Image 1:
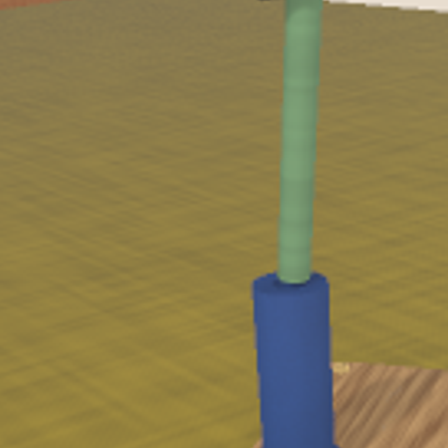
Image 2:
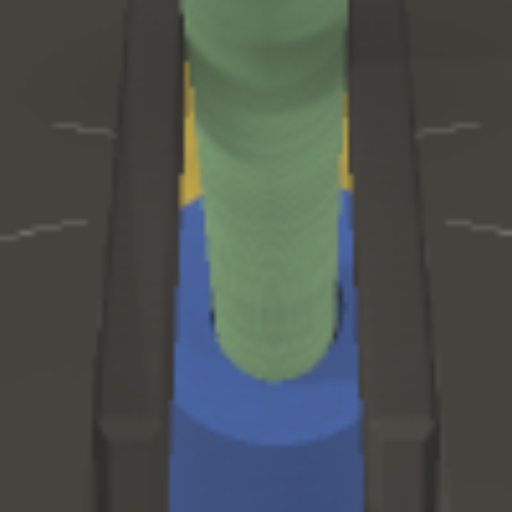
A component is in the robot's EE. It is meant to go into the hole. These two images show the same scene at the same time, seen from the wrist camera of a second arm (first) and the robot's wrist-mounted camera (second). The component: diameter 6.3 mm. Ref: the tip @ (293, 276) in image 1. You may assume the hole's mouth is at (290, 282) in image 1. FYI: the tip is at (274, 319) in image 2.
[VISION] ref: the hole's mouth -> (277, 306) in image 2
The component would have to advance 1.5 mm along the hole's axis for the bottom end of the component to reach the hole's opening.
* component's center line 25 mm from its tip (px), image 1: (298, 147)
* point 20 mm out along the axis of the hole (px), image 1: (284, 179)
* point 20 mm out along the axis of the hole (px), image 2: (276, 179)
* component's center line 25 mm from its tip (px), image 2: (271, 217)
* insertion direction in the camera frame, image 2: [0.00, 0.51, 0.86]
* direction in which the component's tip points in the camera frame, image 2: [0.01, 0.41, 0.91]
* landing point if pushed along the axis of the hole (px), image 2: (274, 328)
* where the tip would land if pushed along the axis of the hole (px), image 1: (294, 283)
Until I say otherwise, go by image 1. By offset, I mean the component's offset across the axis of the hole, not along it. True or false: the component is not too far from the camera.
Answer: True
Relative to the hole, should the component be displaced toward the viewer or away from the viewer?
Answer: Away from the viewer
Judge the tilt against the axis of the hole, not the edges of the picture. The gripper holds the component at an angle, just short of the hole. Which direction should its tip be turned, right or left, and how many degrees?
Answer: Right, 5 degrees
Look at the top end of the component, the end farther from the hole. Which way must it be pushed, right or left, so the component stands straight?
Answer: Left
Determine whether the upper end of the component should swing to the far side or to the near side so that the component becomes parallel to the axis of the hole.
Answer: far side
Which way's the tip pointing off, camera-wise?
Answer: Away from the camera.
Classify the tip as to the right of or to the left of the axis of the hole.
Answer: right
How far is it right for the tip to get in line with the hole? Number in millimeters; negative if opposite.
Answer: -0.8
